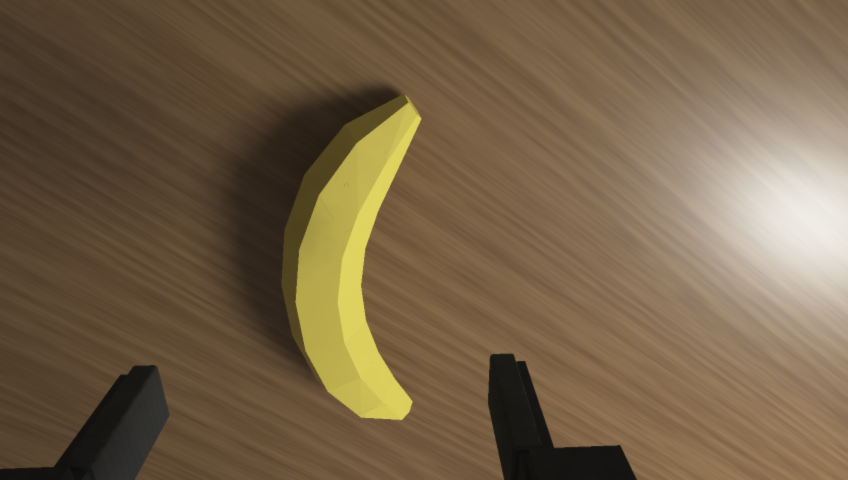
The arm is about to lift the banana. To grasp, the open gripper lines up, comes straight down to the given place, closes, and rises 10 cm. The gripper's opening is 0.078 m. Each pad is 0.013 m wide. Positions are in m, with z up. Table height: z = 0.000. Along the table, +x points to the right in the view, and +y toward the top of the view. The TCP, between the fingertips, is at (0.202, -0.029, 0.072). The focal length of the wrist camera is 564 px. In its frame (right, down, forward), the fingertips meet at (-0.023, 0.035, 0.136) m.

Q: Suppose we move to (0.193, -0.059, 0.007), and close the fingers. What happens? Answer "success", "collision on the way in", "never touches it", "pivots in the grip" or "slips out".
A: success

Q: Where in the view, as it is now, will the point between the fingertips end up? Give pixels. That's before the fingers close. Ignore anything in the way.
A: (330, 337)

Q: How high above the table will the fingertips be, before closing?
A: 0.007 m
